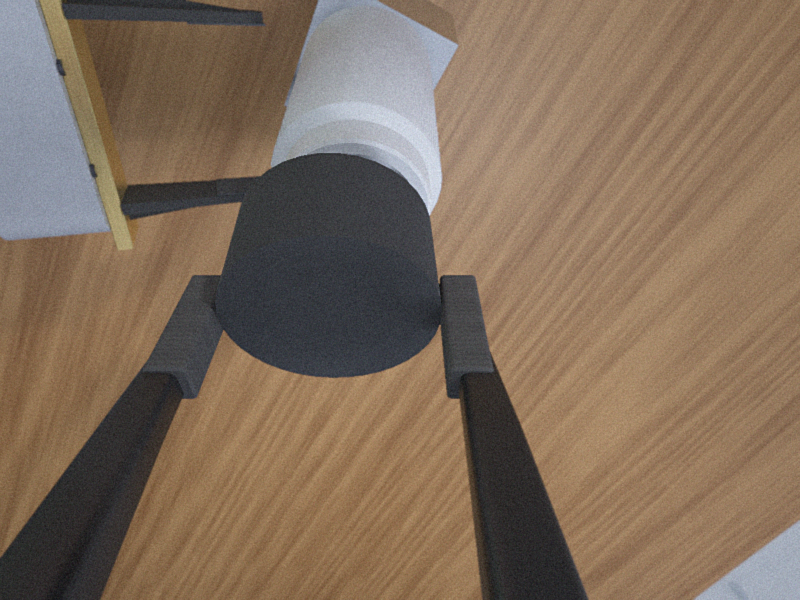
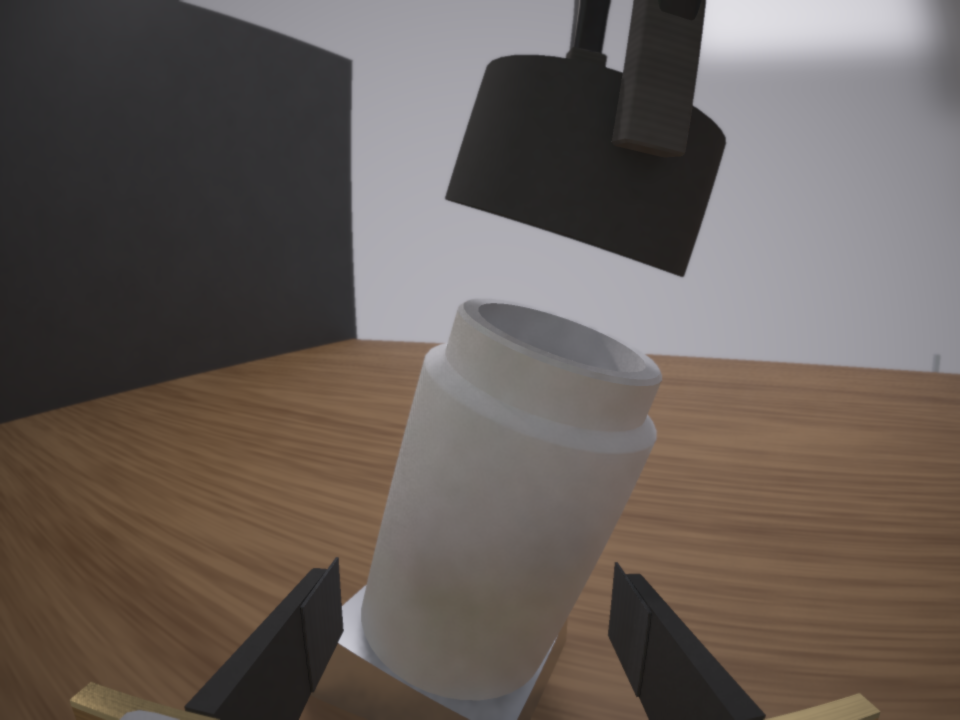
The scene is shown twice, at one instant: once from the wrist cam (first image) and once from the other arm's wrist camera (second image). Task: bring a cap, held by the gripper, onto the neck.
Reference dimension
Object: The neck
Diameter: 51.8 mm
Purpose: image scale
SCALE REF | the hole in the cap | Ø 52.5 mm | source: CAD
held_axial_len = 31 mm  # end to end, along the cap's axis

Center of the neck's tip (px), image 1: (354, 209)
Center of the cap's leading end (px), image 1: (337, 235)
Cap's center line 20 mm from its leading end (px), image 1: (333, 286)
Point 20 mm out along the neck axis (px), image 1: (350, 249)
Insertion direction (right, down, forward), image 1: [0.00, -0.75, 0.66]
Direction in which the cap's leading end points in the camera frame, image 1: [-0.04, -0.76, 0.65]
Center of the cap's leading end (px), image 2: (564, 236)
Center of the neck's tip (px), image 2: (563, 334)
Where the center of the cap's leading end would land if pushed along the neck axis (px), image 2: (533, 329)
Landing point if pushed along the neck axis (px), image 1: (342, 189)
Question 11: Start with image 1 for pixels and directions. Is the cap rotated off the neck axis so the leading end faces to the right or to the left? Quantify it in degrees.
Left, 2°
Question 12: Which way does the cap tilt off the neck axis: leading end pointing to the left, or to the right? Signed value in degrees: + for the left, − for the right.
2
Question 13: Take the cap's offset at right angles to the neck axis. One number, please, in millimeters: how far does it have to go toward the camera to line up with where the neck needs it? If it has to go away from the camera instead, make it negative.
-7.3 mm
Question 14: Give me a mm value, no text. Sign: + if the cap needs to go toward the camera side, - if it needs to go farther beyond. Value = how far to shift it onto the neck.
-7.3
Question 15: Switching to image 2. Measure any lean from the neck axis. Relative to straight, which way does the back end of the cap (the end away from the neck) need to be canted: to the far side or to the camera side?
Camera side
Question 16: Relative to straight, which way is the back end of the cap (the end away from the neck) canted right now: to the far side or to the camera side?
Far side
